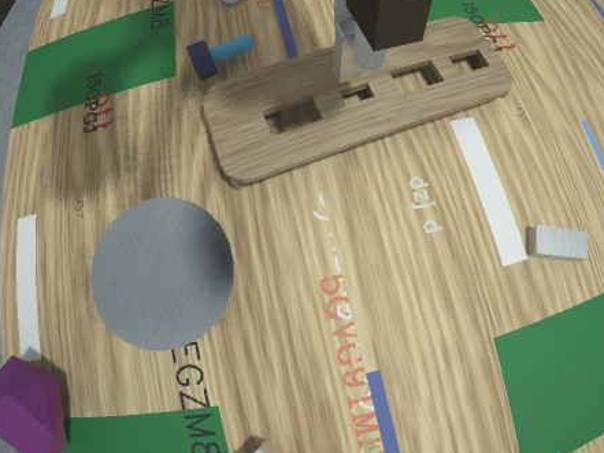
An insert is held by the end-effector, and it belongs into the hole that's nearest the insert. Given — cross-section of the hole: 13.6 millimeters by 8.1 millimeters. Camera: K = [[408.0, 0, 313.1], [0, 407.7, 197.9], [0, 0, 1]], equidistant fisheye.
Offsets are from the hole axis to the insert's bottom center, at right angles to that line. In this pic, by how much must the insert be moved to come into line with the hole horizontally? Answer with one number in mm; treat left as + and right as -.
-3.6 mm

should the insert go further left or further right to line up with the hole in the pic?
further right

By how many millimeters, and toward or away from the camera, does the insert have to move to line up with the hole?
2.0 mm away from the camera.

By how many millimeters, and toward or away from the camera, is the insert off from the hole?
2.0 mm toward the camera.
